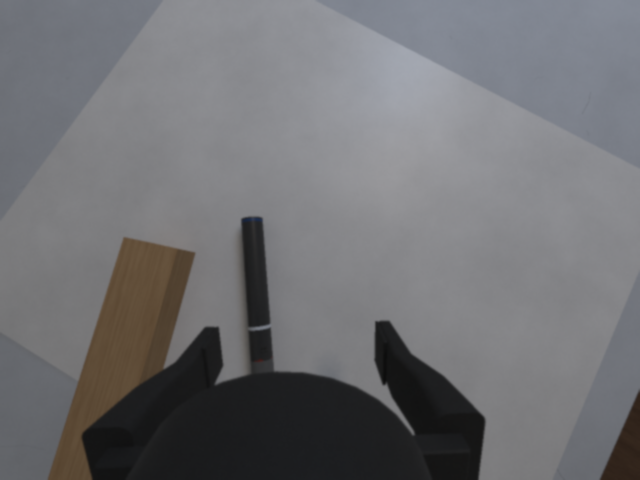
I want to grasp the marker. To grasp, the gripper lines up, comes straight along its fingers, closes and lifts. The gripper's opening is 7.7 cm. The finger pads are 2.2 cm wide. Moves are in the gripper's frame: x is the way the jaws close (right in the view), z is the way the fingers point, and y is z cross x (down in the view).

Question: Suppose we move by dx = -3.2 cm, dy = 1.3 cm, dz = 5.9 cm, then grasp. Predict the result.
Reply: It's held firmly, and lifts cleanly.

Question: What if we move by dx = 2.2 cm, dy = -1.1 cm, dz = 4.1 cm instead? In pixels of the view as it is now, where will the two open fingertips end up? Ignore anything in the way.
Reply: (274, 291) and (395, 287)

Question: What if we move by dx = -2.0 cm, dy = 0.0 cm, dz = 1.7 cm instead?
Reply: (195, 329) and (332, 325)
